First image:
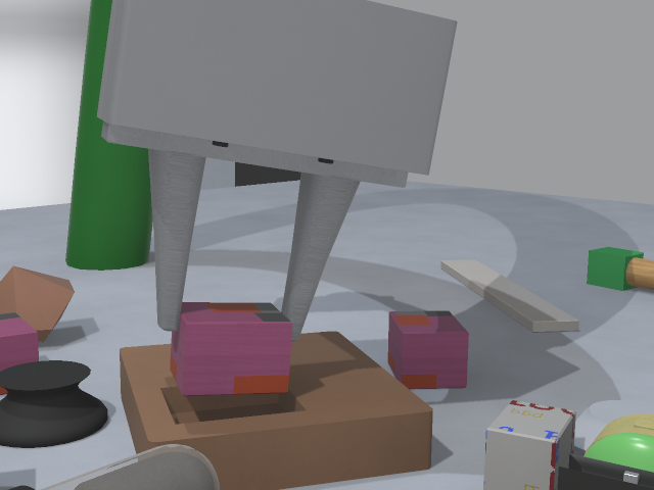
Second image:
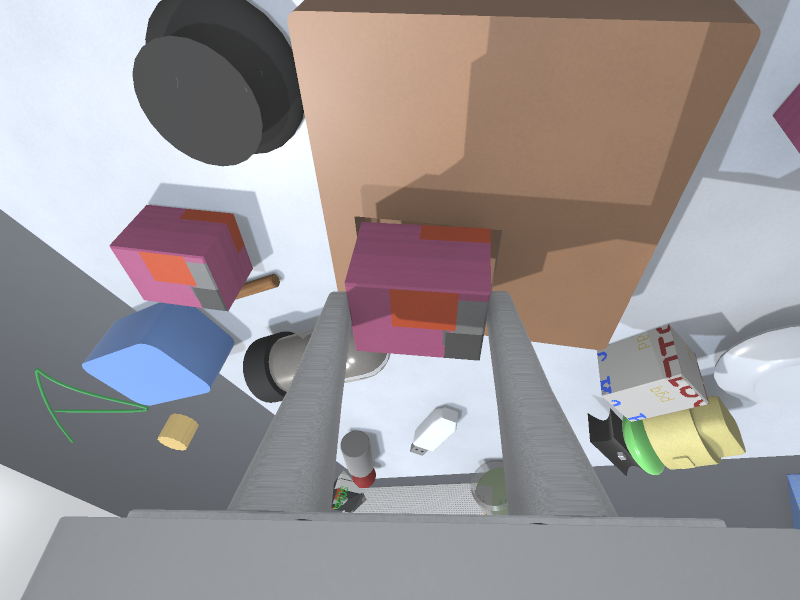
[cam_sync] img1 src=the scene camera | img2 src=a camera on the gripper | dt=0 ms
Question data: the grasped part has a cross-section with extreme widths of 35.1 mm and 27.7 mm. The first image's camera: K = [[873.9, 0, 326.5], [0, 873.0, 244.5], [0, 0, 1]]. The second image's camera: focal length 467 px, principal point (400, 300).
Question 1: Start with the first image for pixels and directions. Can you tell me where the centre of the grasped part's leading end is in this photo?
(227, 381)

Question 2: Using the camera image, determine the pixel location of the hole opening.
(230, 398)

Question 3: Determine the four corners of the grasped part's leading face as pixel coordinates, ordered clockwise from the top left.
(171, 371), (266, 369), (285, 393), (183, 396)

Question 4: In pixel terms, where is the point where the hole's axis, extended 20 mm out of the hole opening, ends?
(230, 341)

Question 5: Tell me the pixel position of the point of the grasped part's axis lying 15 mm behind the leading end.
(229, 339)

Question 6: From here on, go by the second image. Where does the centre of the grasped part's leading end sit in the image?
(424, 261)

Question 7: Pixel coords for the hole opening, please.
(425, 267)

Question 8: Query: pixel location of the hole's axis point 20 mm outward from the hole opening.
(415, 316)

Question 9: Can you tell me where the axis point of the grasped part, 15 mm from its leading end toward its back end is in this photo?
(420, 298)

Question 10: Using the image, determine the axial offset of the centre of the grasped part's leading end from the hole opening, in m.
0.004

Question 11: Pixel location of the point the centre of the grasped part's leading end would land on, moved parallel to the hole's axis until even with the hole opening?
(426, 252)

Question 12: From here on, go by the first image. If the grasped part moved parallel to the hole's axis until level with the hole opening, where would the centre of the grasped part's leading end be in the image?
(227, 392)

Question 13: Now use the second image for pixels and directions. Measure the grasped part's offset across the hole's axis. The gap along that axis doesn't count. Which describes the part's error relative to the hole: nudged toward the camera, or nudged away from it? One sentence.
It's nudged toward the camera.

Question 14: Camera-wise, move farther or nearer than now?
Farther

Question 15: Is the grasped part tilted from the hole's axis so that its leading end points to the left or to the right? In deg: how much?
4° left

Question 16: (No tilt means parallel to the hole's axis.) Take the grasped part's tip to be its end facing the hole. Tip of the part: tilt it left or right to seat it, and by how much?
Right by 4°

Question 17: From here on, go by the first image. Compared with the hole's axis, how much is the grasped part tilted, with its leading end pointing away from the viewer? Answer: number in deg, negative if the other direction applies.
-1

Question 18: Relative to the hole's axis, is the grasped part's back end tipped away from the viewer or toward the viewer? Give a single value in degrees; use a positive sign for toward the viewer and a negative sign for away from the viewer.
-1
